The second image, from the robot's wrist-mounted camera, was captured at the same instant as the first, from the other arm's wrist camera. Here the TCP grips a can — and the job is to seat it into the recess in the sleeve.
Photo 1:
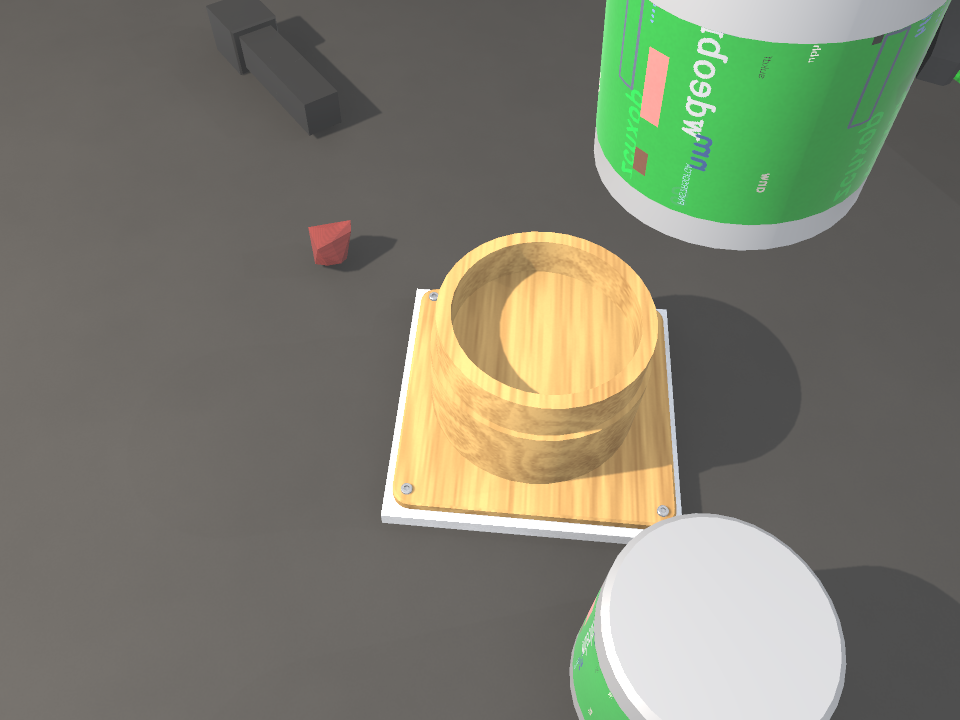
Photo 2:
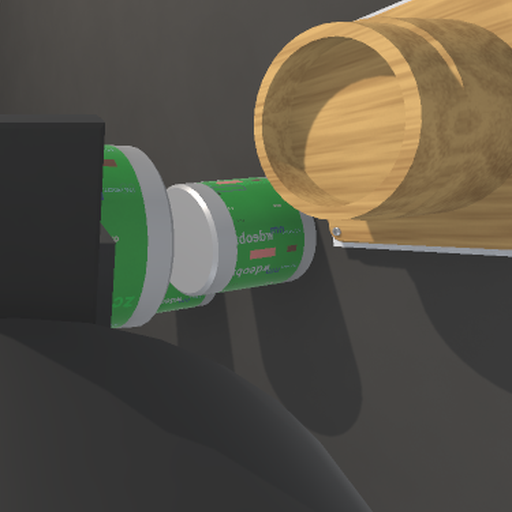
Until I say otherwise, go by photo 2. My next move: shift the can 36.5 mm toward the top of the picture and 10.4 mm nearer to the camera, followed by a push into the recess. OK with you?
No. Swing the can's tail end 5.1° toward the bottom of the picture, pivoting on its leading end. Then make that move, and slide it straight in.

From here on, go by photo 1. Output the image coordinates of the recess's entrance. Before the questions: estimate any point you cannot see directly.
(546, 313)

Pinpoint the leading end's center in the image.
(724, 158)

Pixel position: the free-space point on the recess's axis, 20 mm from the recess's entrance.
(553, 275)

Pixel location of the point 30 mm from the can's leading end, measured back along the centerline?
(752, 53)

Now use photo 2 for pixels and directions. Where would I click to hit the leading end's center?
(129, 234)

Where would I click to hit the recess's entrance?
(322, 123)

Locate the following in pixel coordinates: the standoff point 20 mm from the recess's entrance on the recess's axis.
(281, 125)

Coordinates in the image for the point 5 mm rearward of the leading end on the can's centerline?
(117, 234)

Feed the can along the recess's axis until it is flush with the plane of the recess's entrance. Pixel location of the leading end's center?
(310, 214)

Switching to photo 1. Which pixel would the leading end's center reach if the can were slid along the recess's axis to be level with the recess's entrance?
(652, 348)

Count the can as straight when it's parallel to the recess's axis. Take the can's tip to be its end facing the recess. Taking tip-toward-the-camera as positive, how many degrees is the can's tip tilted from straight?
-1.8 degrees

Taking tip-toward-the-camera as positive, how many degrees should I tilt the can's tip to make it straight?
1.8 degrees
